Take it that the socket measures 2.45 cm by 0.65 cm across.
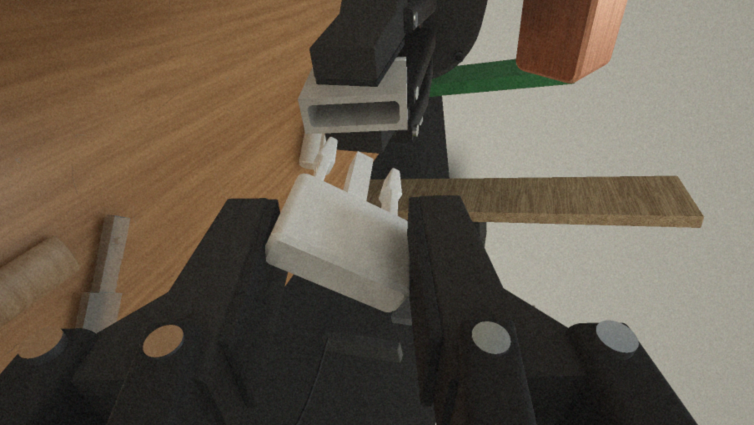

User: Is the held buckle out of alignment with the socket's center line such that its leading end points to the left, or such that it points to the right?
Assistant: right
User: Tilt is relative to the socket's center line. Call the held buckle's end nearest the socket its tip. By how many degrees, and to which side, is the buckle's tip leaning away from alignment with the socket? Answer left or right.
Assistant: 2 degrees, right
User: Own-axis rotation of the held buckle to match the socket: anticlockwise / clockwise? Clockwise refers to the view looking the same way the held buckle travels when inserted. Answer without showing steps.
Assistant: anticlockwise
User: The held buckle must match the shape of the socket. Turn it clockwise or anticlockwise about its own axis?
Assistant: anticlockwise
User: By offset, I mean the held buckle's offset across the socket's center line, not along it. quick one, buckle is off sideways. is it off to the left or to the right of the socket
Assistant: to the right
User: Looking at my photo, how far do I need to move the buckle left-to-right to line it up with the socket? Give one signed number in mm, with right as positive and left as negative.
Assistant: -4.2 mm
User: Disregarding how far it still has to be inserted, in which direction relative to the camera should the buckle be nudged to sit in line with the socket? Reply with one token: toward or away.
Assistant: toward
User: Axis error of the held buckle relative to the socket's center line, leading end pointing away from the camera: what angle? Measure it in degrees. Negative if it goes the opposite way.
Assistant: 5
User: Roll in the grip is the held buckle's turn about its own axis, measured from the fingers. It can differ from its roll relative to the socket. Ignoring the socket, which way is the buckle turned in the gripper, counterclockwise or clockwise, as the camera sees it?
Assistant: It's turned clockwise in the gripper.
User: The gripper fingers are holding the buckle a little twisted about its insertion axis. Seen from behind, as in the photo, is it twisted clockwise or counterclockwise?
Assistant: Clockwise
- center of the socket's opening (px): (353, 114)
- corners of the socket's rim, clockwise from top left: (306, 105), (399, 100), (400, 123), (311, 127)
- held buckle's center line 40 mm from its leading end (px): (338, 267)
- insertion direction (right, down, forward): [0.07, -0.66, 0.75]
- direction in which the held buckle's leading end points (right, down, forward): [0.09, -0.58, 0.81]
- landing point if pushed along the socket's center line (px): (363, 144)
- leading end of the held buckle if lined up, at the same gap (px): (350, 130)
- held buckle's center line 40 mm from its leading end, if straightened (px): (344, 281)
